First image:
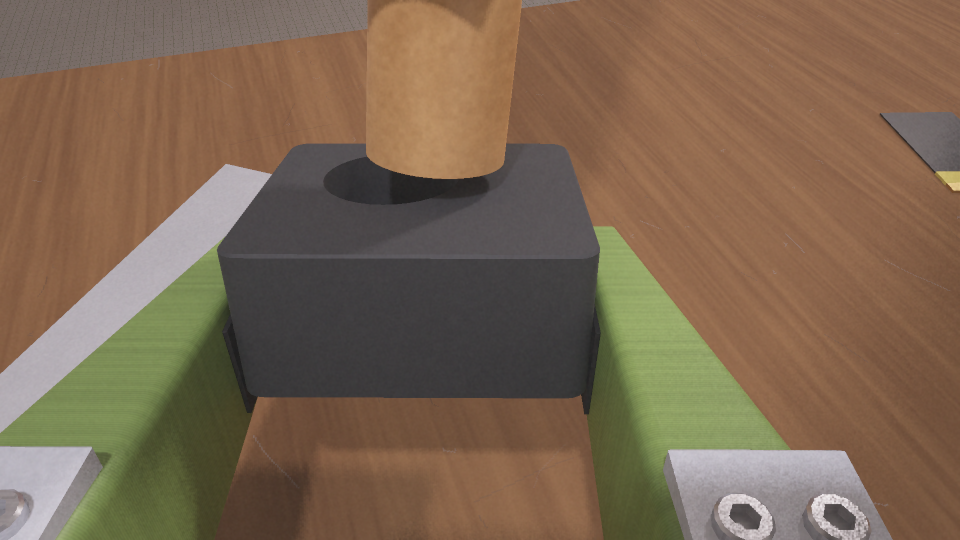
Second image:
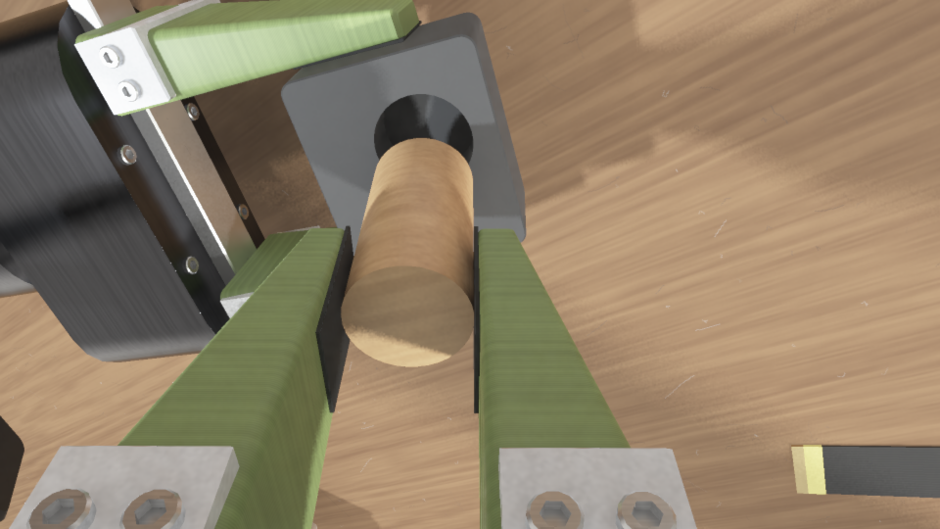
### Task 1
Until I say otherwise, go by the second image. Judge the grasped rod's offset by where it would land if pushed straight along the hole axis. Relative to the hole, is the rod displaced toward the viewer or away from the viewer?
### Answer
Away from the viewer
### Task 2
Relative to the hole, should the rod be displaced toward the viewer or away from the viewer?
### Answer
Toward the viewer
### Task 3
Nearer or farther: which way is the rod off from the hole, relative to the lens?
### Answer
Farther
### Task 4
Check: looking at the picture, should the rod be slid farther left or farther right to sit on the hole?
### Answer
Farther left
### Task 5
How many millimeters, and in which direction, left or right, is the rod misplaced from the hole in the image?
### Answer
2.6 mm, right
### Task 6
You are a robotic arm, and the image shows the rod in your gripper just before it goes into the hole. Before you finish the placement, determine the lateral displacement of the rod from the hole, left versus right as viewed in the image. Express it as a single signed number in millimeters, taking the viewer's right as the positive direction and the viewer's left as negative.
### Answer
+2.6 mm
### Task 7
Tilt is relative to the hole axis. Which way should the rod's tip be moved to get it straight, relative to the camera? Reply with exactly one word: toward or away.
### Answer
away
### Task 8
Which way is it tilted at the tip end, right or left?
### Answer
left
